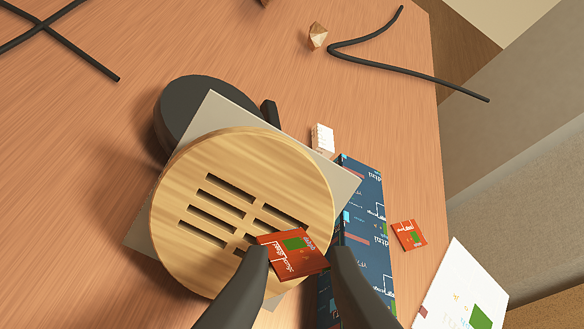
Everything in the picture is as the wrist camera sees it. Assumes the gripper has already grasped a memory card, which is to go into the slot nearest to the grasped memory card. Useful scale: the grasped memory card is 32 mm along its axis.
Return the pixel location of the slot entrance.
(275, 232)
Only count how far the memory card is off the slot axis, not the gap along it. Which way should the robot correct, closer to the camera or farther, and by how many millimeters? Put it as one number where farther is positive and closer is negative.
+1.7 mm
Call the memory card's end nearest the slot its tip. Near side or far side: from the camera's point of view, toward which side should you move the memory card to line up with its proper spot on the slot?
Far side
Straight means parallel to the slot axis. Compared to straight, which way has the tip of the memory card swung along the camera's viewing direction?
Toward the camera
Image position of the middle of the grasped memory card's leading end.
(279, 233)
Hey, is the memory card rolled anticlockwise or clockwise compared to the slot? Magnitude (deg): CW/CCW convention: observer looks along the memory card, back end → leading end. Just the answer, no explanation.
32° anticlockwise
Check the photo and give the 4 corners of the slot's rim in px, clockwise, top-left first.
(255, 217), (299, 240), (295, 246), (251, 224)
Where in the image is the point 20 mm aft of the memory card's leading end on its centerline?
(295, 257)
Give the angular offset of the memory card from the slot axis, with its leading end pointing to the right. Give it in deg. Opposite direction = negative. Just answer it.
-14
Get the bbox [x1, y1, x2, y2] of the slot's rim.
[251, 217, 299, 246]
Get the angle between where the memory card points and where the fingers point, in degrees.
29
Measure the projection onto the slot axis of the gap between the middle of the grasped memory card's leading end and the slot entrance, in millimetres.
4.8
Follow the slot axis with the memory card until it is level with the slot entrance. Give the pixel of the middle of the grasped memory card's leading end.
(278, 228)
